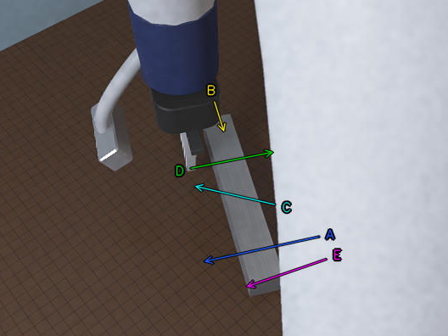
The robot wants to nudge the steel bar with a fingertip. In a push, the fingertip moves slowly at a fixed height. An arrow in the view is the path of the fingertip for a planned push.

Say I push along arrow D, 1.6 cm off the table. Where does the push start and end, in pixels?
From [190, 168] to [272, 152]

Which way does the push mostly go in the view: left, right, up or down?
right

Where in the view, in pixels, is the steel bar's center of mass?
[239, 197]

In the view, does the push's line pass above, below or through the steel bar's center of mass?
Above it

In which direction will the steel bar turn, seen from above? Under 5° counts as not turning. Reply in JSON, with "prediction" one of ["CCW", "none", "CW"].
{"prediction": "CW"}
